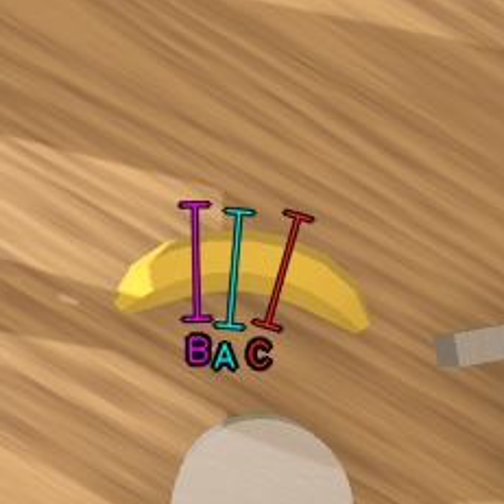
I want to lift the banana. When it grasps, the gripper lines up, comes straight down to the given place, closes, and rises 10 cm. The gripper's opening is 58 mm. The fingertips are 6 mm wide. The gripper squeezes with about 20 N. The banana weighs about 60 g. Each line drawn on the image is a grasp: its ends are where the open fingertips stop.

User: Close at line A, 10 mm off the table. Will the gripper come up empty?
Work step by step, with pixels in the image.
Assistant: Open fingertips: (229, 326) and (239, 211)
Way in: clear.
The fingers overlap it by 17 mm from their tips.
Width at the pads: 30 mm
Once gripped, the pads press on it about 5° from head-on.
Weight: about 60 g
Center of mass: (245, 273), 8 mm horizontally from the middle of where it's gripped
The pads can hold that.
Answer: No.
